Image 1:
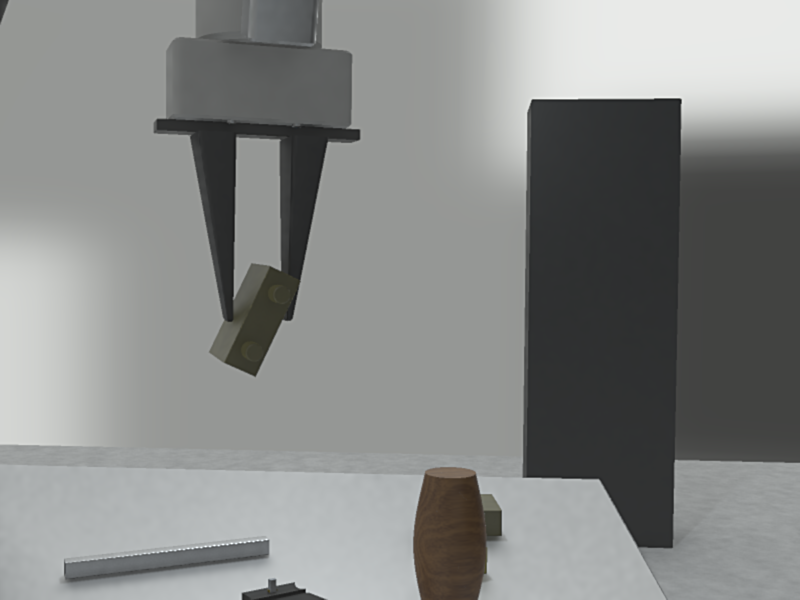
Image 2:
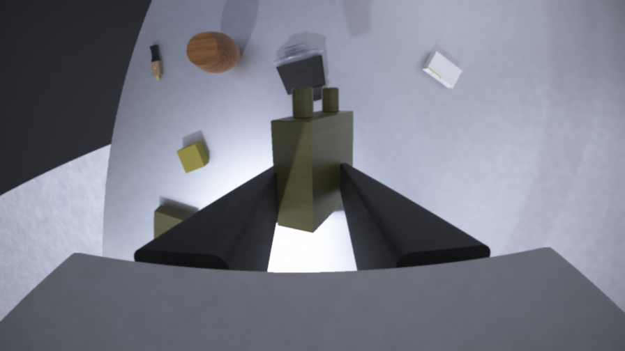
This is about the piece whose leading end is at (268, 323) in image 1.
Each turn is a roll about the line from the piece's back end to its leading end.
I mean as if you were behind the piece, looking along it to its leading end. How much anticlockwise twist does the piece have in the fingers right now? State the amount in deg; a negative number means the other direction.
25
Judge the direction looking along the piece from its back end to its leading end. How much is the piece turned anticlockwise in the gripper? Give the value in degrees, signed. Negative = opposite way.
25
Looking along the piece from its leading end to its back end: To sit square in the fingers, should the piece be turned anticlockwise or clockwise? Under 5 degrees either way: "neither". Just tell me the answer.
anticlockwise
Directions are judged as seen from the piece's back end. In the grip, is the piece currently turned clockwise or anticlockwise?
anticlockwise
